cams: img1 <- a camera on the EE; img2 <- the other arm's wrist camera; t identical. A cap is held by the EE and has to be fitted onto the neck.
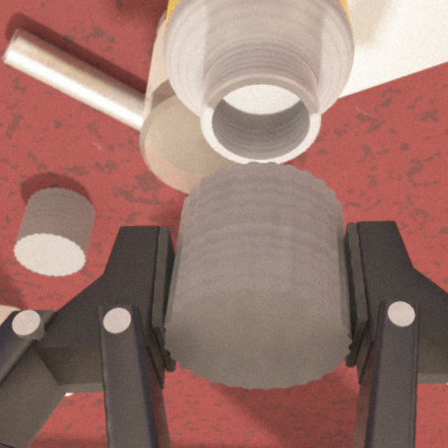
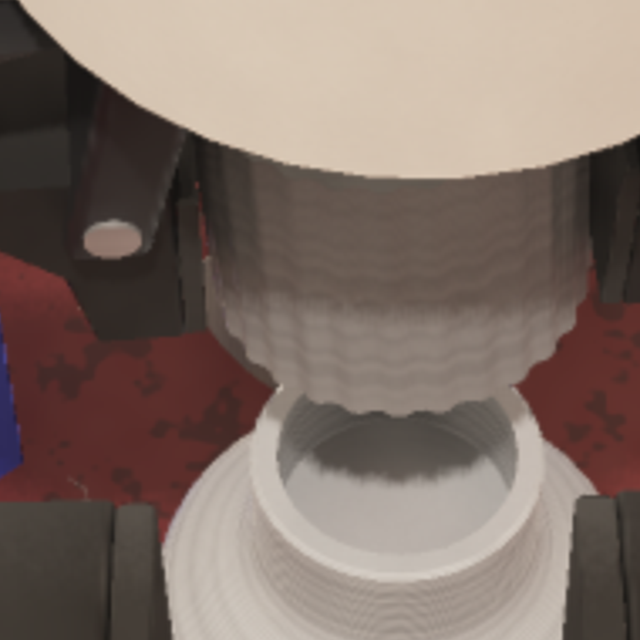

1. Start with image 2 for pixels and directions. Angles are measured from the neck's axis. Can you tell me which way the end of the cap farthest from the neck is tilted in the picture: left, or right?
Left
